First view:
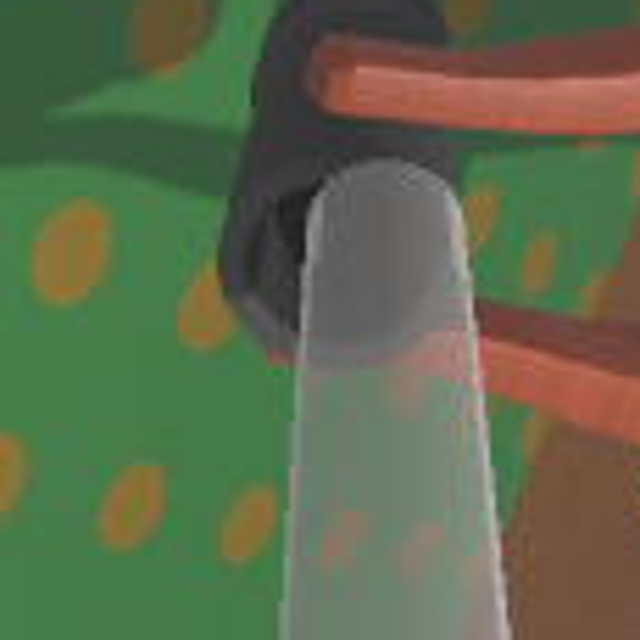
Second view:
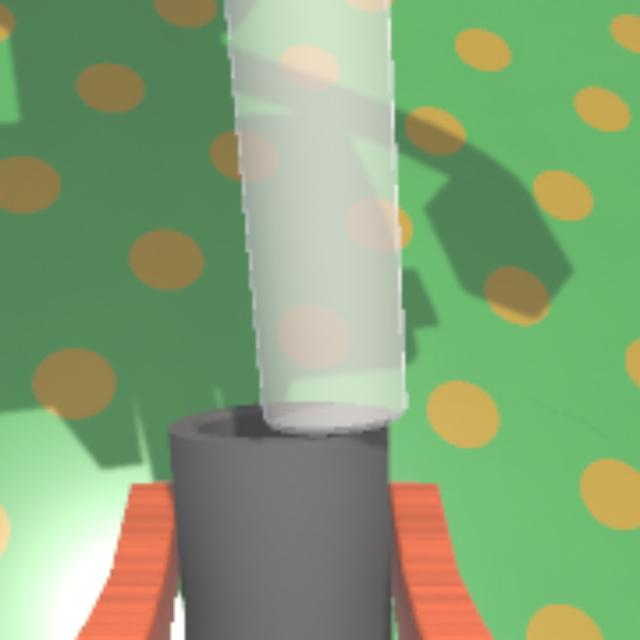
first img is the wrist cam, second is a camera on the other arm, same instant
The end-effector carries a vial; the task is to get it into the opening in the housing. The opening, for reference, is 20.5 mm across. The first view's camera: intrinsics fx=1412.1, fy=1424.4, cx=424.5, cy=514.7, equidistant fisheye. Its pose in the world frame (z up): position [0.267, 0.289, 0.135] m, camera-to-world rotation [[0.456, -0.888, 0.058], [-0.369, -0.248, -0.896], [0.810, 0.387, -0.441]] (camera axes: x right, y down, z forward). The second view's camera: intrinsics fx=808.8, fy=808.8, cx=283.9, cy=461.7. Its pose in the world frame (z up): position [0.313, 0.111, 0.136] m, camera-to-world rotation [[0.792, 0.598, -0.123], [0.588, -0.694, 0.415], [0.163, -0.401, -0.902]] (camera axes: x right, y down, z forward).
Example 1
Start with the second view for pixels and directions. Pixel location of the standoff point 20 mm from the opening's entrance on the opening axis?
[269, 257]

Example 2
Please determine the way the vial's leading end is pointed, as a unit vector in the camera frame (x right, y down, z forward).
[0.08, 0.96, 0.27]

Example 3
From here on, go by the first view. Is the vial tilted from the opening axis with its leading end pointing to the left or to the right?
left

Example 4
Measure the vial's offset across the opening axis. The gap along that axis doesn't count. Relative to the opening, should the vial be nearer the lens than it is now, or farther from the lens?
Farther

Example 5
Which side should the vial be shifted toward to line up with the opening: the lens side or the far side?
the far side

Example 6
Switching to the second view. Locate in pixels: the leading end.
[335, 418]

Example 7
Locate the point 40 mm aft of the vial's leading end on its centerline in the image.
[310, 58]

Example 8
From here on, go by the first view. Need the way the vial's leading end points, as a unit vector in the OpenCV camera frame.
[-0.03, -0.65, 0.76]

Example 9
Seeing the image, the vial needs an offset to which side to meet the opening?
The left

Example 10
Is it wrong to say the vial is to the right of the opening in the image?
No

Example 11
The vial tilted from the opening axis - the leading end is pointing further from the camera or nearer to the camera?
nearer

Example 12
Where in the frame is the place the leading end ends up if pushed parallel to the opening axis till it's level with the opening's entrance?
[385, 223]

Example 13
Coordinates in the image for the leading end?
[385, 225]

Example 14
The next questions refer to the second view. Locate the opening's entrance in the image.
[278, 420]

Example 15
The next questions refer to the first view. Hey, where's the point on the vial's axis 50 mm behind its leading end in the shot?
[391, 520]

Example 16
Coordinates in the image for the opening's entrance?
[336, 268]

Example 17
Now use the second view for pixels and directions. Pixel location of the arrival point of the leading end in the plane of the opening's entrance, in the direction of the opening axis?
[335, 423]

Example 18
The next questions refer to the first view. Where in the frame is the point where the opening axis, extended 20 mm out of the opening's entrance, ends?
[327, 361]

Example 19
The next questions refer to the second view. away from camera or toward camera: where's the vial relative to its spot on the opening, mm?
toward camera, 4 mm

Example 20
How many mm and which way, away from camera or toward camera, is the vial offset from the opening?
4 mm toward the camera.

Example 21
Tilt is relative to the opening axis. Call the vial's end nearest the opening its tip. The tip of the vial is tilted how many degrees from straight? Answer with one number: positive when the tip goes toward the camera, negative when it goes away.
-2°
